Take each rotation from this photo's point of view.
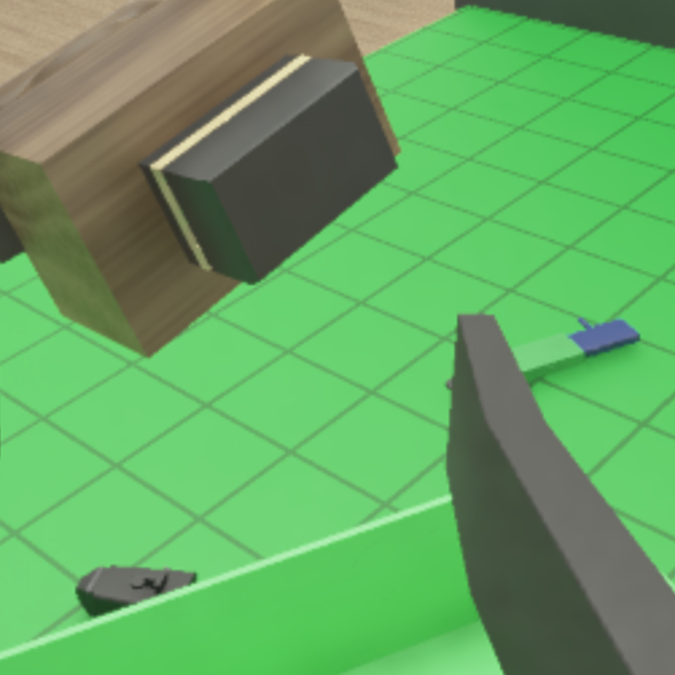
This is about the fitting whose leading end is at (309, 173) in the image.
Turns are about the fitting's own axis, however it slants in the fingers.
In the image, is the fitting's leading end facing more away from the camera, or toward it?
toward
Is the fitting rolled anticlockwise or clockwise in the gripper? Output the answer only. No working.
anticlockwise
